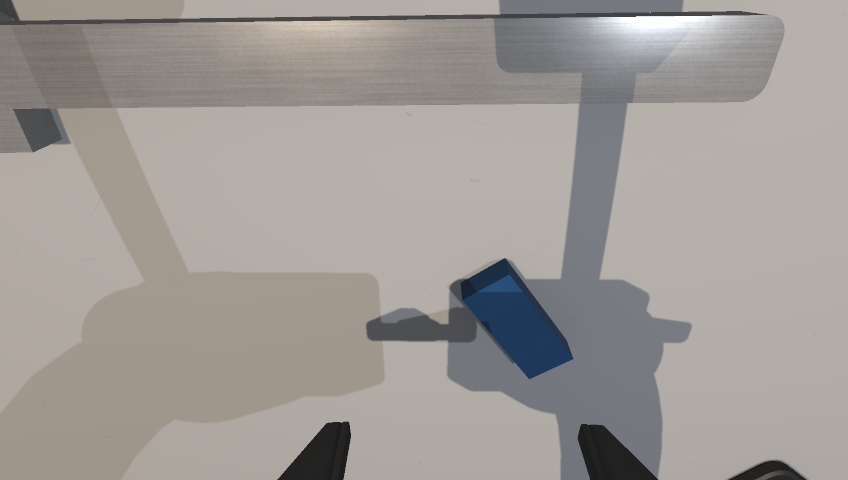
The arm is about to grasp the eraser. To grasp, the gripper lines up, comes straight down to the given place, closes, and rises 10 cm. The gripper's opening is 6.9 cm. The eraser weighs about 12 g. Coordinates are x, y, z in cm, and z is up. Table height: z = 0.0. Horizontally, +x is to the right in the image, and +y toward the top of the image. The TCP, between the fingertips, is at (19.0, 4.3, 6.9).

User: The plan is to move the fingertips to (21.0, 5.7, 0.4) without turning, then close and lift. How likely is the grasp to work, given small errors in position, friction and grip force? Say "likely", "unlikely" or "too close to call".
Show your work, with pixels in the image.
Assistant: Open fingertips: (421, 271) and (591, 271)
Their height above the table: 0.4 cm
Way in: clear.
The fingers overlap it by 0.8 cm from their tips.
They only catch its edge, so the first finger pushes it aside.
Answer: unlikely

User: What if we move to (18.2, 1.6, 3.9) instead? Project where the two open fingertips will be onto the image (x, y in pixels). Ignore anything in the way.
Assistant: (347, 409) and (525, 411)

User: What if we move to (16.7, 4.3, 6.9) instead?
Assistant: (277, 427) and (504, 429)

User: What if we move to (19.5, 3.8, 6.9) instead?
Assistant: (370, 440) and (594, 443)

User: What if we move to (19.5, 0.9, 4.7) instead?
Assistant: (380, 438) and (561, 439)

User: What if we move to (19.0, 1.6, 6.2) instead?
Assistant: (359, 461) and (559, 464)
